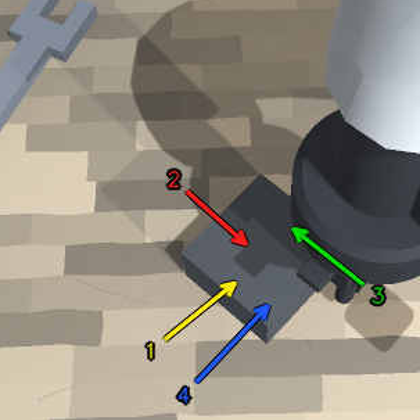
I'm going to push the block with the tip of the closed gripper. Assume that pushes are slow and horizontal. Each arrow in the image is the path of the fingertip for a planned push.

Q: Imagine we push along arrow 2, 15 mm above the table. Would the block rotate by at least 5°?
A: No.
